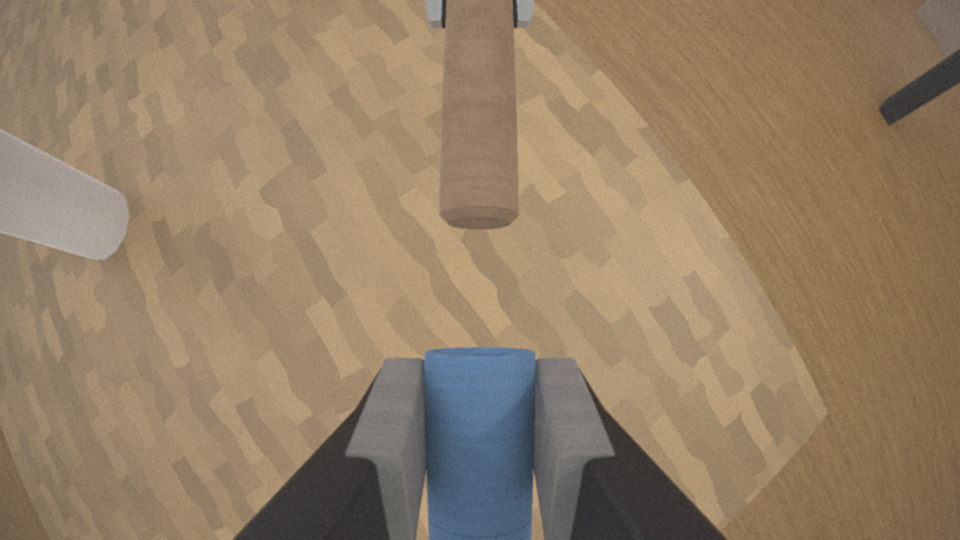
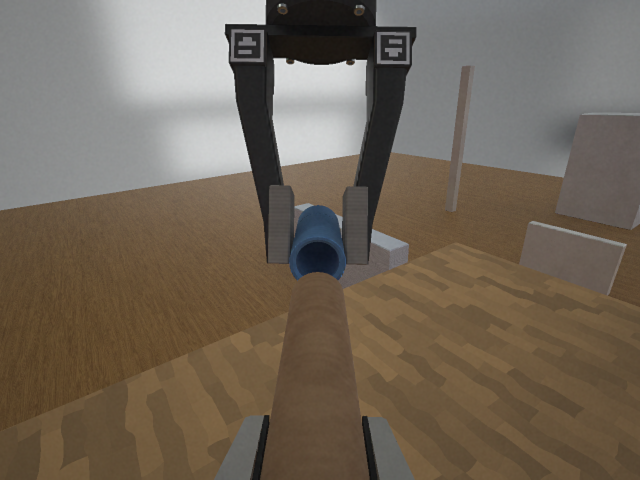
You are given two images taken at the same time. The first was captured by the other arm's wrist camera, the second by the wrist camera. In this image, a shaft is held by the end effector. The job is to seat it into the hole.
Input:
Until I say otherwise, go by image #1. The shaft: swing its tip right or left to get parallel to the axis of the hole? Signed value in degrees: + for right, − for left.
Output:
0
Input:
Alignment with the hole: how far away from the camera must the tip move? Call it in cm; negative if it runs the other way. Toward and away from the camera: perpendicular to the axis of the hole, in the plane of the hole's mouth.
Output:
0.07
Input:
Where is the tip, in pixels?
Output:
x=479, y=223
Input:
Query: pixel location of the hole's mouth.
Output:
x=480, y=351
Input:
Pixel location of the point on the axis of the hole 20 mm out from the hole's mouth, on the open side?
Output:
x=480, y=264
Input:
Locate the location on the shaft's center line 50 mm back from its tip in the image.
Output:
x=479, y=43
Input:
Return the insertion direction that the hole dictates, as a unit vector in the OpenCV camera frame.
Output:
[0.00, 1.00, -0.10]
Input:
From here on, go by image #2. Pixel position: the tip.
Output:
x=317, y=293
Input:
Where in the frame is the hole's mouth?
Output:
x=317, y=263
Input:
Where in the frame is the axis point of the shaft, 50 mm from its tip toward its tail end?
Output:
x=316, y=399
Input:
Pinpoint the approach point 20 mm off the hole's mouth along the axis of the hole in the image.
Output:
x=317, y=283
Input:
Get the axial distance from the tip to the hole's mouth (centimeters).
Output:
2.96 cm
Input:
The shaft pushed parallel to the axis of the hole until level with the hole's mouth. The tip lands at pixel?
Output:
x=318, y=262
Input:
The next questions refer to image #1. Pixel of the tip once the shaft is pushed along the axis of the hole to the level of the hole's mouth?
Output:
x=479, y=351
